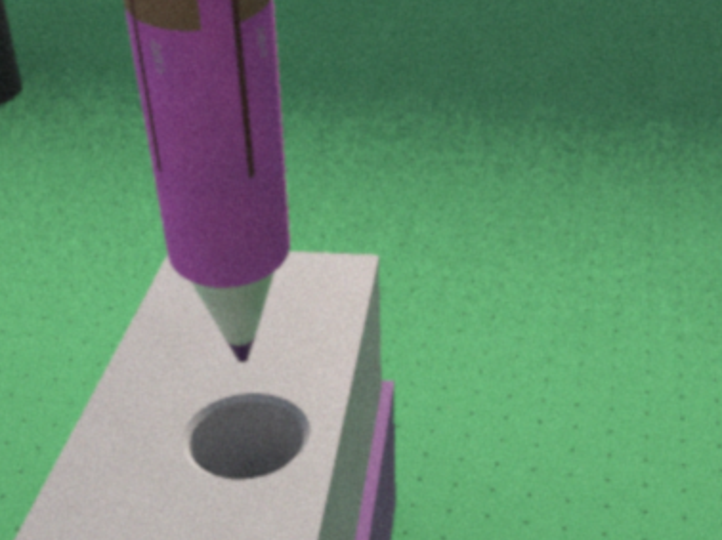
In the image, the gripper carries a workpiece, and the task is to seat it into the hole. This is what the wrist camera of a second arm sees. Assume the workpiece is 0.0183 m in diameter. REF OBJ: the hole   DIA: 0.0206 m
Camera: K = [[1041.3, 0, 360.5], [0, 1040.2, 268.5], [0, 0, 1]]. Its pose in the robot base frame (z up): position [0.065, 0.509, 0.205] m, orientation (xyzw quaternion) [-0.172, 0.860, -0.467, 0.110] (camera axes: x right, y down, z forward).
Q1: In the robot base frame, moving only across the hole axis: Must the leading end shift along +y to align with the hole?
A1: No
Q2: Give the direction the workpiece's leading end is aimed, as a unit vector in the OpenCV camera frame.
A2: [0.01, 0.75, 0.66]
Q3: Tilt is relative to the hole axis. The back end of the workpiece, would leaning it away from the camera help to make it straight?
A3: Yes
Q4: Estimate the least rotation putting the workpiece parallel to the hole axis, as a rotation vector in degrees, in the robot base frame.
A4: [7, 4, 0]
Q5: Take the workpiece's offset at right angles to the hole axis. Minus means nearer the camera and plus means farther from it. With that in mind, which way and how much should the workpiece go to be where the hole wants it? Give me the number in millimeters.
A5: +4 mm
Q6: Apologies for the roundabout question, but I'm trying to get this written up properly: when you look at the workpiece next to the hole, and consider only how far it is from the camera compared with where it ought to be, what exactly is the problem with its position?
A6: It's too close to the camera
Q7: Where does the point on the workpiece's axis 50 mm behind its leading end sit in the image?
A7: (211, 97)
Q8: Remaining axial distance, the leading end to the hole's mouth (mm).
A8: 20 mm
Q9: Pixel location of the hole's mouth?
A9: (246, 434)
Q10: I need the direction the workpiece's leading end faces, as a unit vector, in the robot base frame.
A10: [0.08, -0.13, -0.99]
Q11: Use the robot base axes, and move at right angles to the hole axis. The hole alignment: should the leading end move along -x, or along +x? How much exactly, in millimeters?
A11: +x, 3 mm
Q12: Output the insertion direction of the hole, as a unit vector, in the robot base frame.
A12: [0.00, 0.00, -1.00]
